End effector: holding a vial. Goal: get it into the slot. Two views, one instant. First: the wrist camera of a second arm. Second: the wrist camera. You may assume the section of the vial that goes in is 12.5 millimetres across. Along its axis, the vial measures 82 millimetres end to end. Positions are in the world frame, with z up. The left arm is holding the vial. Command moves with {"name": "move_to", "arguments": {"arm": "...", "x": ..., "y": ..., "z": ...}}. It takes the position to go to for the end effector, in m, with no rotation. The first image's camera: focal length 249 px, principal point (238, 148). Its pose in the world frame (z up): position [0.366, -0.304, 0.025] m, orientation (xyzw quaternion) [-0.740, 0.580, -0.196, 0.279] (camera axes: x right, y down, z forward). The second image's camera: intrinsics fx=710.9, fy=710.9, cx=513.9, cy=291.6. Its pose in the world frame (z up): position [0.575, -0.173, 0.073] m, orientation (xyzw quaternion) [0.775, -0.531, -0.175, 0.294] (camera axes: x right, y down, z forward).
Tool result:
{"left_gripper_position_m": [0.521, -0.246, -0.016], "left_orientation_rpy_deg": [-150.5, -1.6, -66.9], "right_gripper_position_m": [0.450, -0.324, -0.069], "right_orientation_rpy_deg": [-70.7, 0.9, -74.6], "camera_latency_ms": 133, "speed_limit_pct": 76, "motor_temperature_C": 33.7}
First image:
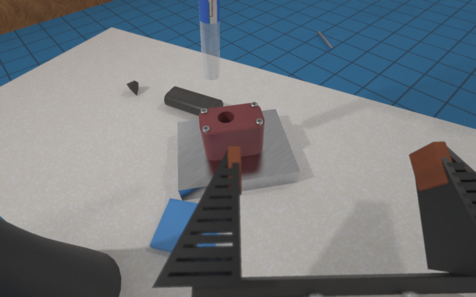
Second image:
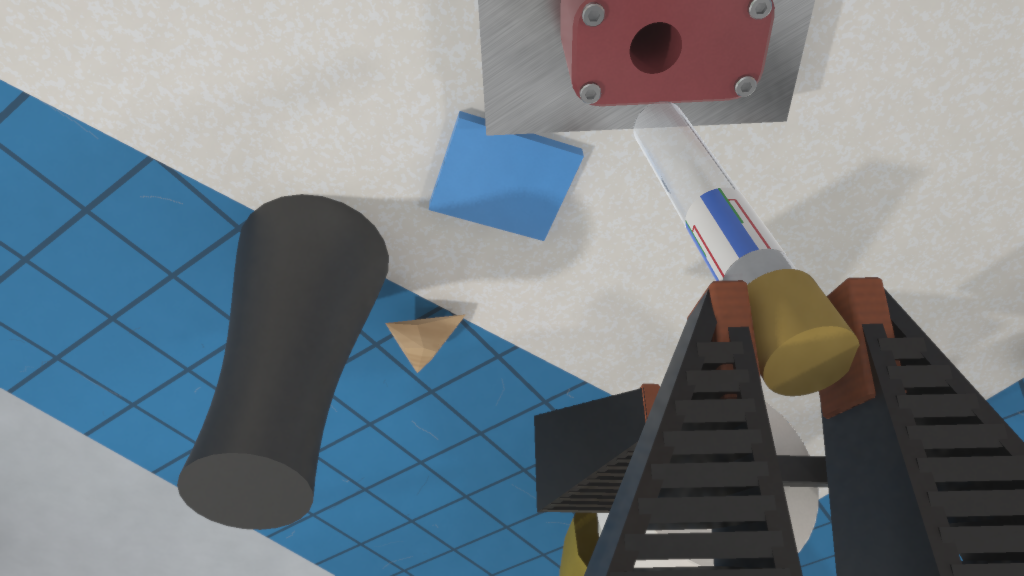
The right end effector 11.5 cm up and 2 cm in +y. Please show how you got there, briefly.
Now at [0.450, -0.324, -0.069]
Move by [0.000, 0.020, 0.115]
x: 0.450 + 0.000 = 0.450
y: -0.324 + 0.020 = -0.304
z: -0.069 + 0.115 = 0.046
=> {"name": "move_to", "arguments": {"arm": "right", "x": 0.450, "y": -0.304, "z": 0.046}}

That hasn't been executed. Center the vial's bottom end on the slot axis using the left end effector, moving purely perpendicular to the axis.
{"name": "move_to", "arguments": {"arm": "left", "x": 0.525, "y": -0.253, "z": -0.016}}
